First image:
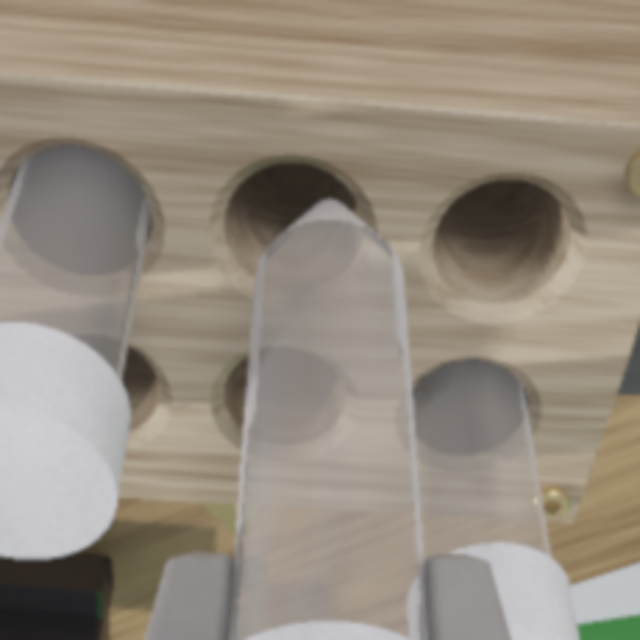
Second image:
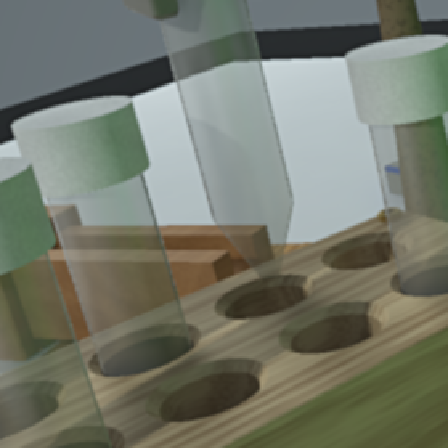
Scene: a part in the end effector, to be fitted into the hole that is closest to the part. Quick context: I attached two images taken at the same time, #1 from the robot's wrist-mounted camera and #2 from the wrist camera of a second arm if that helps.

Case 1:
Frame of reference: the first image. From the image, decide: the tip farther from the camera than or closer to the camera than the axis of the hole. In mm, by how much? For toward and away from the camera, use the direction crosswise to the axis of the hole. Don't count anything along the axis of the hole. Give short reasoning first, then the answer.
The first image: tip at (329, 215), hole at (293, 237)
The second image: tip at (270, 274), hole at (265, 295)
Let g be the gap along the axis, d the offset away from the first image's camera, and s the offset to the right in the first image
s ≈ 4.8 mm
In the first image it looks -2.9 mm out along the axis: 0.52 g + 0.86 d - 0.02 s = -2.9
In the second image it looks 4.4 mm out along the axis: 0.93 g - 0.33 d + 0.17 s = 4.4
Solving: g = 2.2 mm, d = -4.6 mm
Final answer: closer, 4.6 mm
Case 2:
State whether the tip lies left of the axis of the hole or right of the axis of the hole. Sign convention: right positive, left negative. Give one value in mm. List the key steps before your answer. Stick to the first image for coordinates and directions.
Tip at (329, 215), hole at (293, 237)
Gap along the axis ≈ 2.3 mm
Pushed straight in, it lands at (329, 206)
Its miss has a component of 35.9 px right
Scale that way ≈ 7.42 px/mm
Offset = 35.9 / 7.42 = 4.8 mm
Final answer: 4.8
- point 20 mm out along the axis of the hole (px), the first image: (289, 324)
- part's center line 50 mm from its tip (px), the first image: (329, 472)
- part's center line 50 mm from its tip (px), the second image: (217, 66)
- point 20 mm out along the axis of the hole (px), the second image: (244, 214)
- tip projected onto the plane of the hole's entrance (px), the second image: (272, 283)
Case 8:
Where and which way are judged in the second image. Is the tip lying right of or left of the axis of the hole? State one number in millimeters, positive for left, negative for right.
-2.2
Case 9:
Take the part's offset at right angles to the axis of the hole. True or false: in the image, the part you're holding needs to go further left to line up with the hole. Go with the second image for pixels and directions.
True
